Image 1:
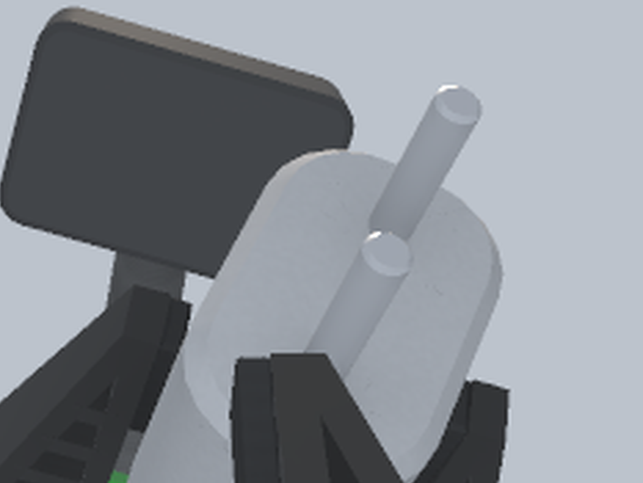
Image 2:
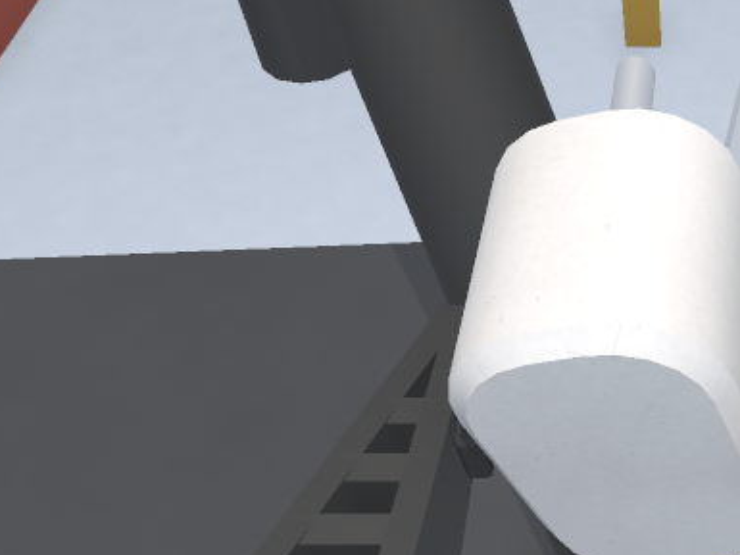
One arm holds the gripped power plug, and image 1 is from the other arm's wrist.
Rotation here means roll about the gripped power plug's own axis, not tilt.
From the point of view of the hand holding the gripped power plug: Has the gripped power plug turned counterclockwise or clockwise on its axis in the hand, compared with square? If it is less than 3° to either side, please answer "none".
counterclockwise
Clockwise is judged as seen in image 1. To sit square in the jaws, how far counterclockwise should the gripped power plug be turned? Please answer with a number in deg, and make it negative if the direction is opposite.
13
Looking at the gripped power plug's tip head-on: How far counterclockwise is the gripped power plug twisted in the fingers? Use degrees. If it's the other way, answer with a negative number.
-13
